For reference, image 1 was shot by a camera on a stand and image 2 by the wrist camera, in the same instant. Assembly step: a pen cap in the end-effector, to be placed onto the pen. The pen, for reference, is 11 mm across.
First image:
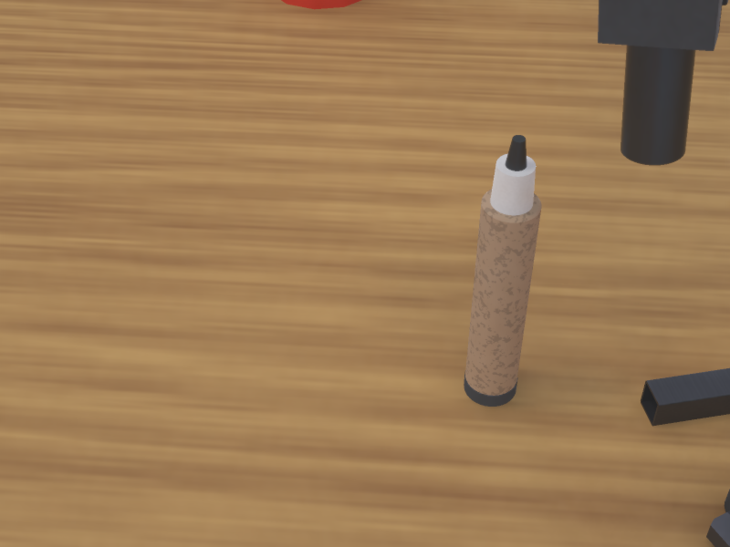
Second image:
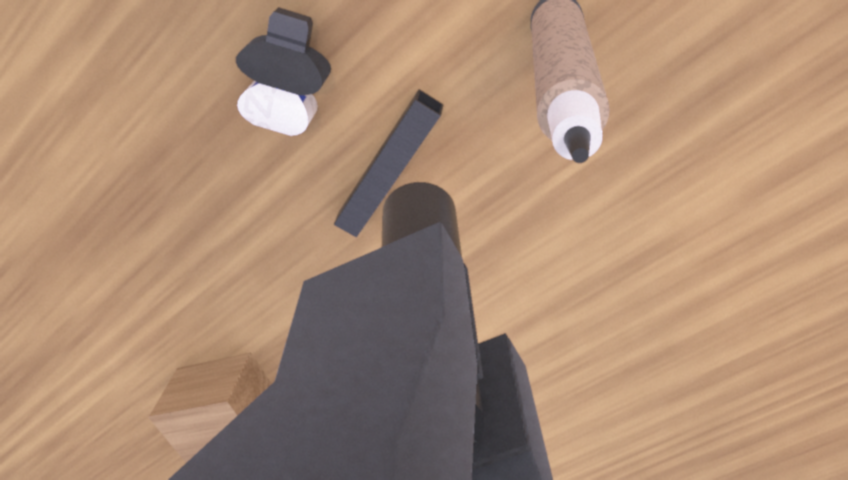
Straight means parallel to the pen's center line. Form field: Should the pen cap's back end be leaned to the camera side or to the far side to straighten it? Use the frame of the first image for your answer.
The back end should be leaned 6° to the camera side.
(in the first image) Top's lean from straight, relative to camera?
6° away from the camera.
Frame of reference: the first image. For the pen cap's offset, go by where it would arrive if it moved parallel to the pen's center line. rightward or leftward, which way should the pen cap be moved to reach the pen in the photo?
leftward
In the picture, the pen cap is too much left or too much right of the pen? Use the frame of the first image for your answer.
Too much right
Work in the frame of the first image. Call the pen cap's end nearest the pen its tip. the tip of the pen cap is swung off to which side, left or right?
right
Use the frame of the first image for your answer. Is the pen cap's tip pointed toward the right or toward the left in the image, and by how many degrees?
Toward the right, 6°
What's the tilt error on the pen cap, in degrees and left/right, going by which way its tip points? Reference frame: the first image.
6° right
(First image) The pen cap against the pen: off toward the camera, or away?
toward the camera
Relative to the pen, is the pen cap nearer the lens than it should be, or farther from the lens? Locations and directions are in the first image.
Nearer
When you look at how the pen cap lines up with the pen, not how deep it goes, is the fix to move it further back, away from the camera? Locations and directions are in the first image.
Yes
